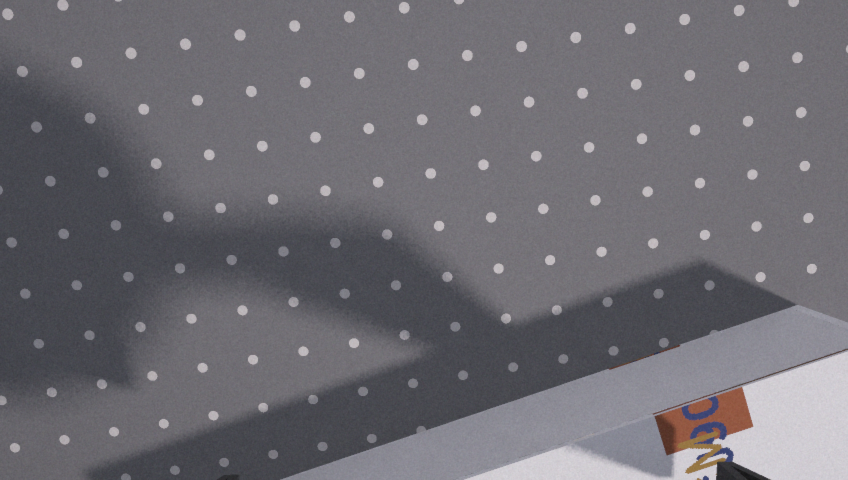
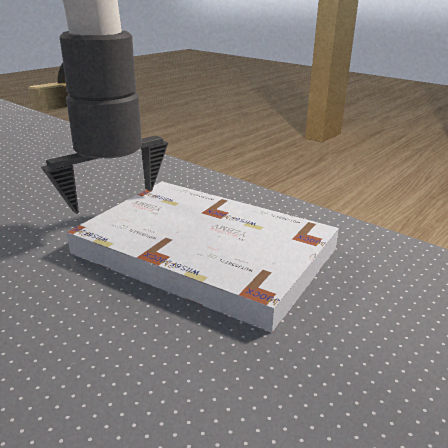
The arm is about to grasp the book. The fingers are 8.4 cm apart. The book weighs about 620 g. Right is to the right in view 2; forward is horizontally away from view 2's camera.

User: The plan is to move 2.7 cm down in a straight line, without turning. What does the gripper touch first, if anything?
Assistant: The book
